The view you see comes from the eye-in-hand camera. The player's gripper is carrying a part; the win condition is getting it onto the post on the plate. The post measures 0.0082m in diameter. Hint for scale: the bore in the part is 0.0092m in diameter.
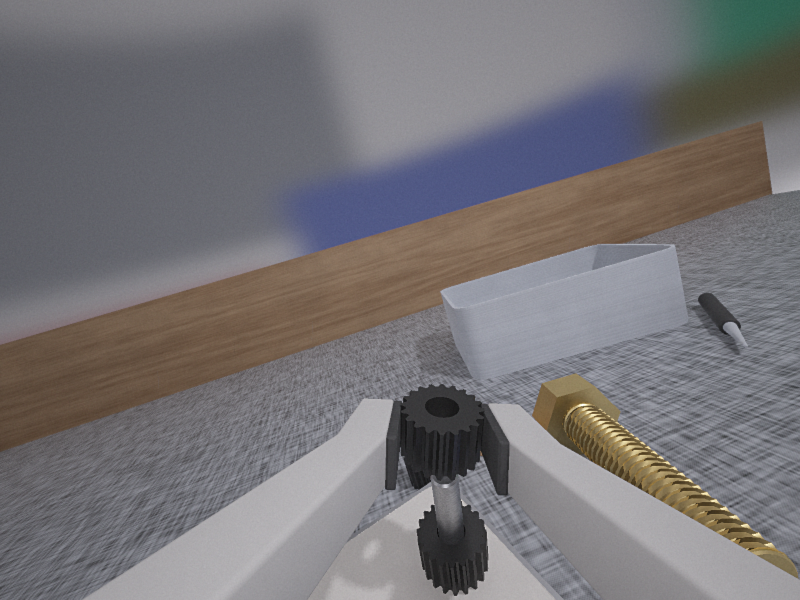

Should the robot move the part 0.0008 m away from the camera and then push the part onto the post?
No. Swing the part's tail end 8 degrees left and 4 degrees toward the camera, pivoting on its leading end. Then make that move, and slide it straight on.
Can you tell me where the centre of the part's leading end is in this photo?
(439, 449)
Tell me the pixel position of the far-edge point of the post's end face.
(442, 464)
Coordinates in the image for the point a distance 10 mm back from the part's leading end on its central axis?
(441, 419)
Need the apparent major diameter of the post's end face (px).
24 px
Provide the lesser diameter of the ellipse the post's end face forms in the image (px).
20 px
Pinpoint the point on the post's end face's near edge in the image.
(445, 484)
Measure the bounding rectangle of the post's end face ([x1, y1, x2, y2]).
[432, 464, 456, 484]
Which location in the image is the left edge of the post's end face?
(432, 475)
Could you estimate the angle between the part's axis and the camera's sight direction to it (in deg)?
49 degrees
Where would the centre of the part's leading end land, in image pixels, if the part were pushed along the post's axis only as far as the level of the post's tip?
(443, 476)
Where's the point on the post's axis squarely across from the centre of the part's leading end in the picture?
(440, 446)
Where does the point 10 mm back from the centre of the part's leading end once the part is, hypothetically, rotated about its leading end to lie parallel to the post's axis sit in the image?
(436, 421)
